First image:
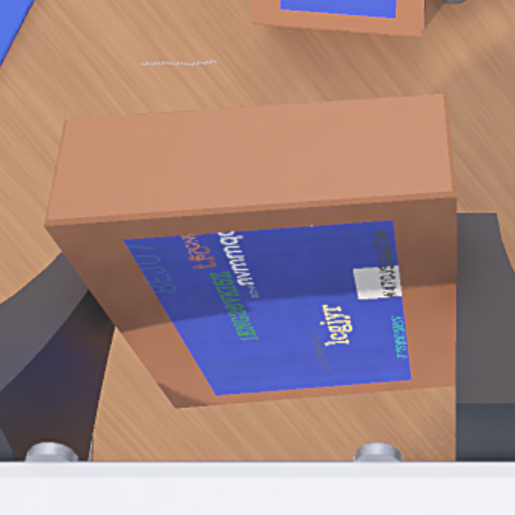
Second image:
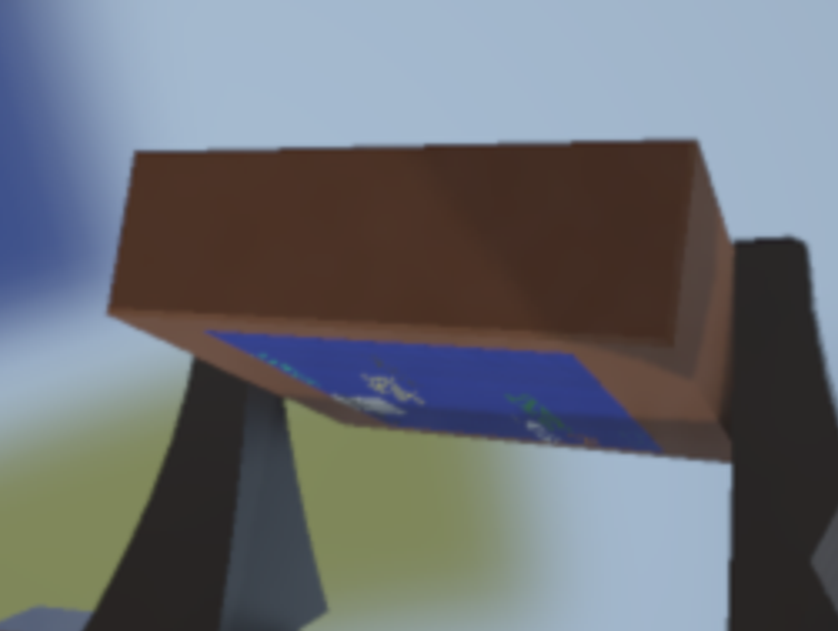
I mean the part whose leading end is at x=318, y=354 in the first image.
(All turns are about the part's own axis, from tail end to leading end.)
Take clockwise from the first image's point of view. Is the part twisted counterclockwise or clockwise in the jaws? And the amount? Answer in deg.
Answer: Counterclockwise, 5 degrees

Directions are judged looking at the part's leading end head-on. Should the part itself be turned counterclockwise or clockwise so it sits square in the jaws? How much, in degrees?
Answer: Counterclockwise, 5 degrees
